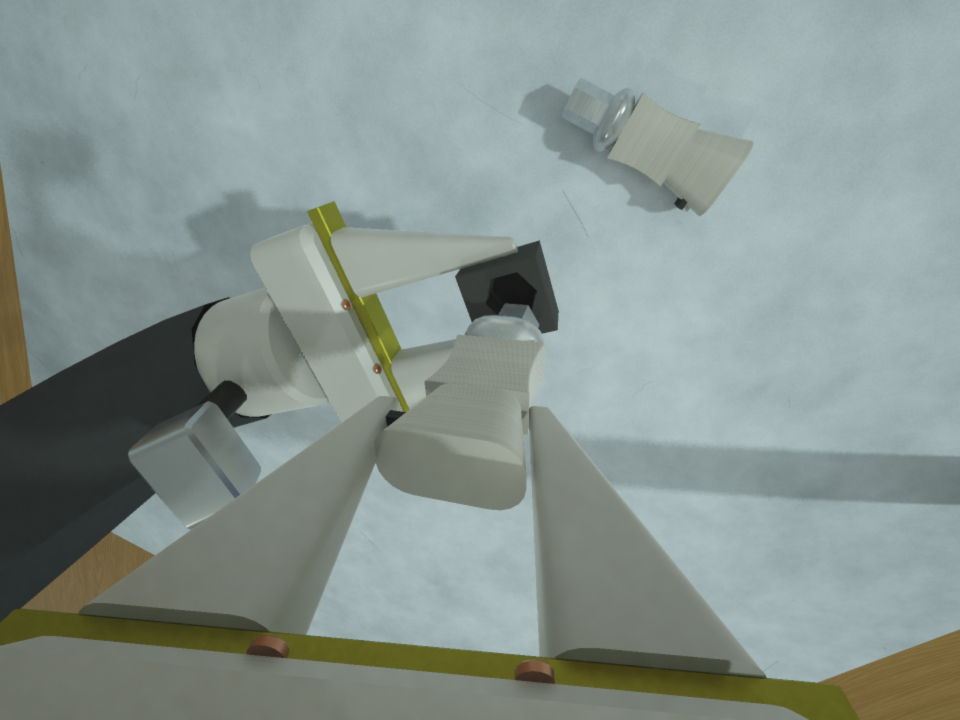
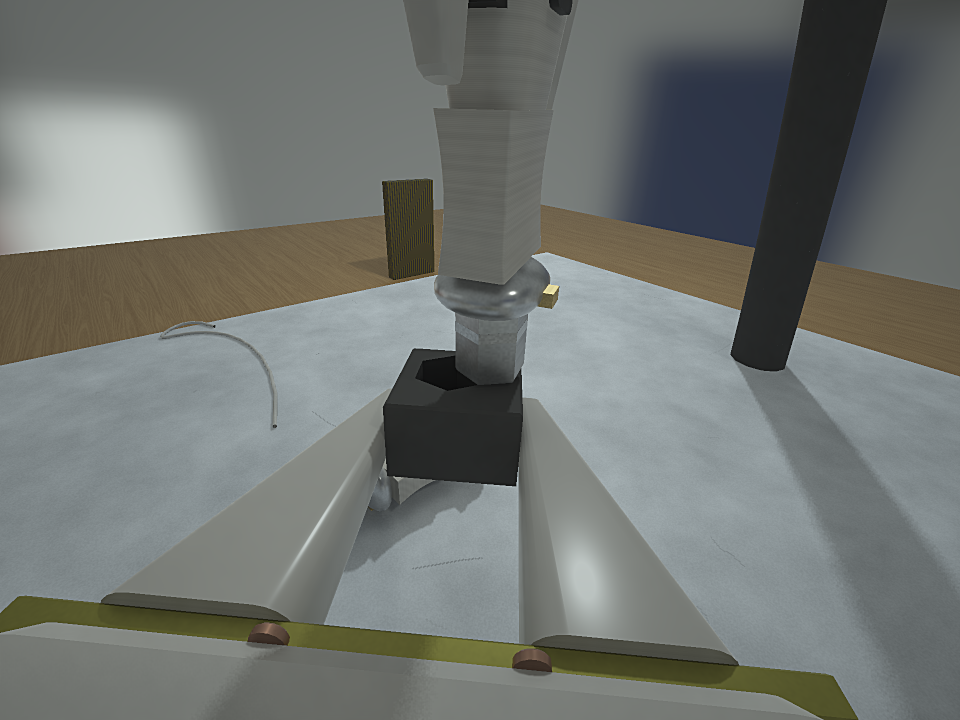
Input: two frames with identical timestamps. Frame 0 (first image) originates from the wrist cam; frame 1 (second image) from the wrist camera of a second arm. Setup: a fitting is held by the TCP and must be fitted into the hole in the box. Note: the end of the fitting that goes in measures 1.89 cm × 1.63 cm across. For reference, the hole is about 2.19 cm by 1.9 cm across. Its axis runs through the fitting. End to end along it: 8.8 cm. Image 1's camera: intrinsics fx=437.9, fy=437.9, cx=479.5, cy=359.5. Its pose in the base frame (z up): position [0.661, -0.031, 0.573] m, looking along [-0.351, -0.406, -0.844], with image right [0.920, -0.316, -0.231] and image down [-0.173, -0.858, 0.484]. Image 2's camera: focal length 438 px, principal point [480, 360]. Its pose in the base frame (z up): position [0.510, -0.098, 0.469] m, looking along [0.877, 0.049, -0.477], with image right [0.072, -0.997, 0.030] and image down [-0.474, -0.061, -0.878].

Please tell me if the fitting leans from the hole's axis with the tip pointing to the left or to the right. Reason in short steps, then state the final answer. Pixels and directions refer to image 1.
Tip at [516, 321]
50 mm back along its center line: [486, 387]
If it were straight, that would be at [499, 386]
The difference has a component of 13.2 px to the left
At about 3.18 px/mm, that's 13.2 / 3.18 = 4.2 mm
Its rear end leans asin(4.2 / 50) = 5° that way, so its tip points to the right
=> right
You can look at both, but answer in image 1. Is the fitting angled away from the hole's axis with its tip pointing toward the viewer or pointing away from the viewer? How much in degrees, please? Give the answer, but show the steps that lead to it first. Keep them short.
Tip at [516, 321]
50 mm back along its center line: [486, 387]
If it were straight, that would be at [499, 386]
The difference has a component of 4.6 px away from the viewer
At about 2.65 px/mm, that's 4.6 / 2.65 = 1.7 mm
Its rear end leans asin(1.7 / 50) = 2° that way, so its tip points toward the viewer
=> toward, 2°
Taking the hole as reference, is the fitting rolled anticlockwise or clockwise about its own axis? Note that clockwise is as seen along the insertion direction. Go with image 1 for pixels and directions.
clockwise
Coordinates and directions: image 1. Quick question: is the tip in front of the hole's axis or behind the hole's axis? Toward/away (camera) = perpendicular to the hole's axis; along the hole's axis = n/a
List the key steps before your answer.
Image 1: tip at [516, 321], hole at [510, 297]
Image 2: tip at [490, 368], hole at [452, 371]
Let g be the gap along the axis, d the offset away from image 1's camera, and s the offset to the right in image 1
s ≈ 5.1 mm
In image 1 it looks 8.7 mm out along the axis: 0.37 g + 0.93 d - 0.04 s = 8.7
In image 2 it looks 1.1 mm out along the axis: 0.89 g - 0.28 d + 0.36 s = 1.1
Solving: g = 1.9 mm, d = 8.8 mm
=> behind
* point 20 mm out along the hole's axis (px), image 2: [454, 302]
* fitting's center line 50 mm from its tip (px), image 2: [497, 170]
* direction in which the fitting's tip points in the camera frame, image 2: [-0.02, 0.86, 0.51]
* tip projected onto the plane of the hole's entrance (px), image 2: [489, 374]
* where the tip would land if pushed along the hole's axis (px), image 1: [517, 320]
